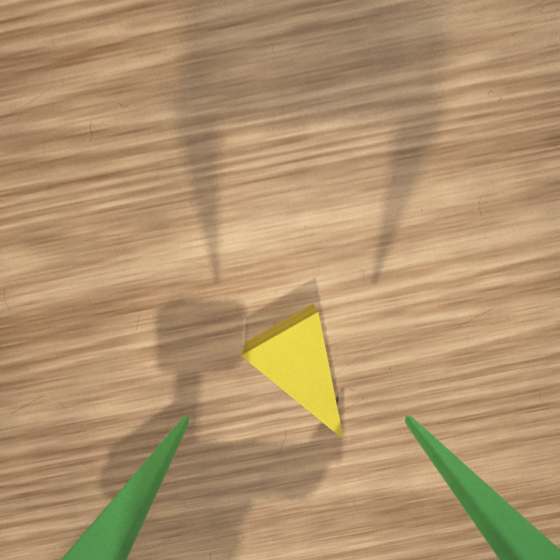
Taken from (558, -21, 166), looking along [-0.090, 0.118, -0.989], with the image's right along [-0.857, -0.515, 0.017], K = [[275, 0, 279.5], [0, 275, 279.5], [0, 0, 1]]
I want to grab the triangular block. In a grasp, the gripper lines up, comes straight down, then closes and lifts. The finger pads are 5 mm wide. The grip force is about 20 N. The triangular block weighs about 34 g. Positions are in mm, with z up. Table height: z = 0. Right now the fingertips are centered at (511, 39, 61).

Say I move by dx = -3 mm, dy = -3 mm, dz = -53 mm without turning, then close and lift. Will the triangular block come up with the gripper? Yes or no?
Yes

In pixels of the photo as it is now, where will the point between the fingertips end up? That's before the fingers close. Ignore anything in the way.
(297, 360)
